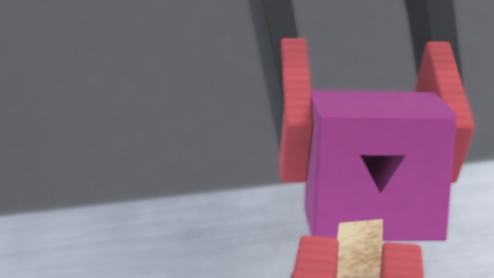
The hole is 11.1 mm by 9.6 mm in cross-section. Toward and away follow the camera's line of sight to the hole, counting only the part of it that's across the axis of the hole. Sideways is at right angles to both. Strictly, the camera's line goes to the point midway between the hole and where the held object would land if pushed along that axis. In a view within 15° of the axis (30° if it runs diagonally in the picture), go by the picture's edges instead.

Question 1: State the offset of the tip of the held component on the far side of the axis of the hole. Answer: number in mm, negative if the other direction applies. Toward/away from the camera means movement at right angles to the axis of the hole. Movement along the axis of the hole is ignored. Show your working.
Tip at (362, 232), hole at (382, 168)
Gap along the axis ≈ 25.1 mm
Pushed straight in, it lands at (345, 188)
Its miss has a component of 2.8 px further from the camera
Scale that way ≈ 3.96 px/mm
Offset = 2.8 / 3.96 = 0.7 mm
Answer: 0.7

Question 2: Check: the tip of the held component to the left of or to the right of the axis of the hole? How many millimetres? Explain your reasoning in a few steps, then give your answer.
Tip at (362, 232), hole at (382, 168)
Gap along the axis ≈ 25.1 mm
Pushed straight in, it lands at (345, 188)
Its miss has a component of 42.0 px to the left
Scale that way ≈ 4.22 px/mm
Offset = 42.0 / 4.22 = 10.0 mm
Answer: left, 10.0 mm

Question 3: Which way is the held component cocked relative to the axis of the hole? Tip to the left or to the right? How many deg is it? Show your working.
Tip at (362, 232)
10 mm back along its center line: (360, 256)
If it were straight, that would be at (370, 253)
The difference has a component of 10.0 px to the left
At about 5.15 px/mm, that's 10.0 / 5.15 = 1.9 mm
Its tail end leans asin(1.9 / 10) = 11° that way, so its tip points to the right
Answer: right, 11°

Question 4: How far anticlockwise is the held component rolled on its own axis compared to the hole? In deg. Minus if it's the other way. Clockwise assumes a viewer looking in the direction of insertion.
10

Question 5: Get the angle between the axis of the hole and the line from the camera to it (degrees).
22°

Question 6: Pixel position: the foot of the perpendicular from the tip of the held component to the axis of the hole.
(404, 209)
